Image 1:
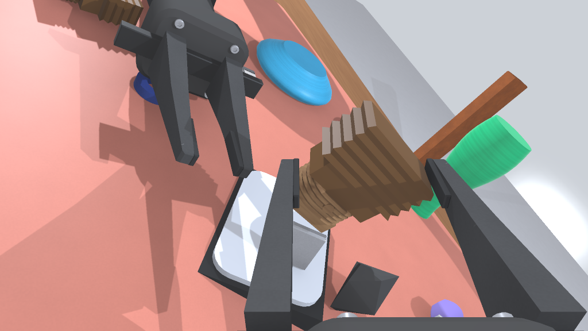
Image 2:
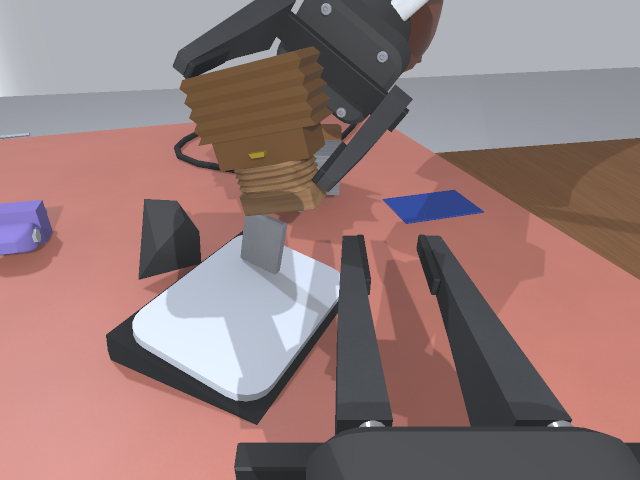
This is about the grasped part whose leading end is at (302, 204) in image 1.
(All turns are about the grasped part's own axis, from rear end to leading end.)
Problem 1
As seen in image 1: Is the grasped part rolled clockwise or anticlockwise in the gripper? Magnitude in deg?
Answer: Clockwise, 4°
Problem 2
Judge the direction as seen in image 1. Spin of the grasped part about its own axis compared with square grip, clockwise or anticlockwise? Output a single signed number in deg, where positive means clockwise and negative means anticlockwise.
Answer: 4
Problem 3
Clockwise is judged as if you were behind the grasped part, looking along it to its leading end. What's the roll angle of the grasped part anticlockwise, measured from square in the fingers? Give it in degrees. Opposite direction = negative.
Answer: -4
